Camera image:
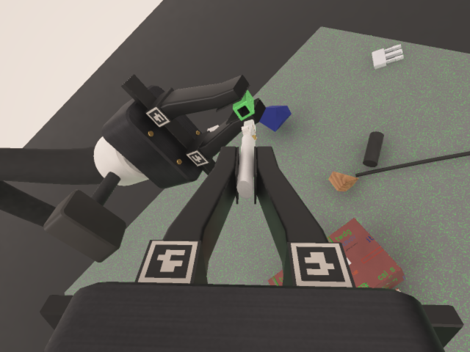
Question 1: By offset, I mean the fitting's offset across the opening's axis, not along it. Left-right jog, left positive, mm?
4 mm

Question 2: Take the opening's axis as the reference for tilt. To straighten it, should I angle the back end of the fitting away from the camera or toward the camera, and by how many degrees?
Away from the camera, 4 degrees

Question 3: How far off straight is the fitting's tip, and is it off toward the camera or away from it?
4°, away from the camera

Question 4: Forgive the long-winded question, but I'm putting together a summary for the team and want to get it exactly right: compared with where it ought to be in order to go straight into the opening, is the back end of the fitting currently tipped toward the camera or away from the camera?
Toward

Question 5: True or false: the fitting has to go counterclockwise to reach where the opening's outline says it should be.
True.

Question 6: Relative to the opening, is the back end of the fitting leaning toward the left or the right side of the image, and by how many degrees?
Toward the left side, 3 degrees

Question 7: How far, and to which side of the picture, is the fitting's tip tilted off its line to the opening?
3° to the right

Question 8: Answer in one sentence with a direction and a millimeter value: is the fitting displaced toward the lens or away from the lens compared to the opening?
It is displaced 7 mm away from the lens.

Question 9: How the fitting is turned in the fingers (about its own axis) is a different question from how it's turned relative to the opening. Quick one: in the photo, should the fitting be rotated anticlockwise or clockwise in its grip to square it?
It should be rotated clockwise in its grip.

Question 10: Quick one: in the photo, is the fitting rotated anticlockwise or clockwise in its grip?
It's rotated anticlockwise in its grip.

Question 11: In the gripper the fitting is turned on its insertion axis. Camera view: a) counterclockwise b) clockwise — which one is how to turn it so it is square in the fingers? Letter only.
b
